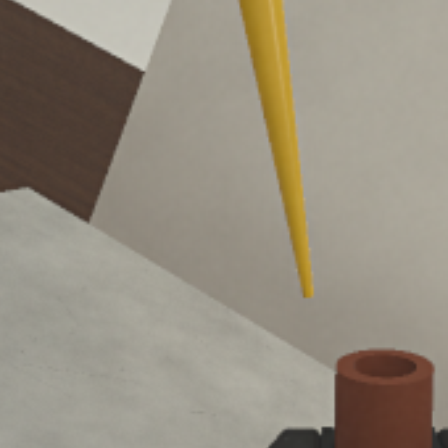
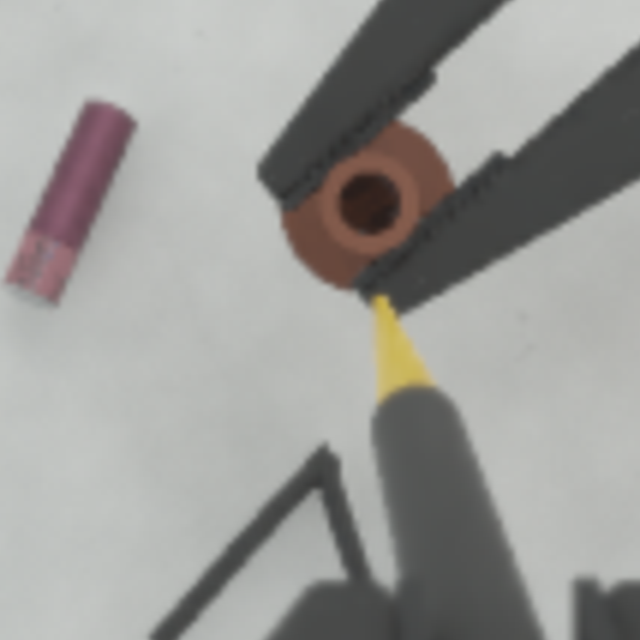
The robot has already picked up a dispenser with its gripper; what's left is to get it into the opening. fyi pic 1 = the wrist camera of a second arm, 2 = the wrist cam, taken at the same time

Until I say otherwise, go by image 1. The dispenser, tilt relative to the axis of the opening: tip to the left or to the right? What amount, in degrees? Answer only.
right, 9 deg
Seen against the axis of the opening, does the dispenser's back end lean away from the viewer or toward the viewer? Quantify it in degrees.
away, 4 deg
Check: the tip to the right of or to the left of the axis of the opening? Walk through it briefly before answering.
Tip at (308, 296), opening at (384, 365)
Gap along the axis ≈ 6.8 mm
Pushed straight in, it lands at (308, 347)
Its miss has a component of 75.9 px to the left
Scale that way ≈ 7.98 px/mm
Offset = 75.9 / 7.98 = 9.5 mm
So: left
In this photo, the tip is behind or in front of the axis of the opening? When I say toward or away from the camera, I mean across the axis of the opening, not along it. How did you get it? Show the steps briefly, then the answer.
Tip at (308, 296), opening at (384, 365)
Gap along the axis ≈ 6.8 mm
Pushed straight in, it lands at (308, 347)
Its miss has a component of 17.5 px away from the viewer
Scale that way ≈ 2.77 px/mm
Offset = 17.5 / 2.77 = 6.3 mm
So: behind
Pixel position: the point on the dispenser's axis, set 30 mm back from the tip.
(270, 57)
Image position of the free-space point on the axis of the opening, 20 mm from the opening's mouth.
(387, 202)
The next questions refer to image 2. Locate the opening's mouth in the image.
(369, 203)
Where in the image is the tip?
(379, 301)
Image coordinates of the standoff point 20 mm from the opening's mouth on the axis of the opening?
(370, 202)
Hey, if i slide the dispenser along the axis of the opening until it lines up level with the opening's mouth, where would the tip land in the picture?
(379, 298)
